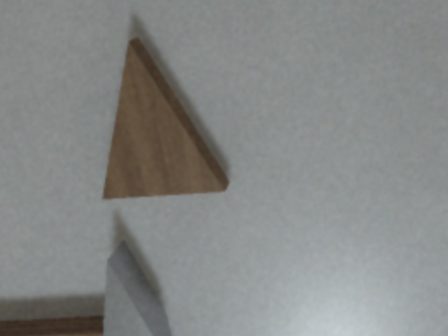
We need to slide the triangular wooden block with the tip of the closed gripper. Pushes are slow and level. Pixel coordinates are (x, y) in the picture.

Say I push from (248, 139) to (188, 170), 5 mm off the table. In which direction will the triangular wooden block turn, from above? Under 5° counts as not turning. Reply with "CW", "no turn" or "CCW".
CW
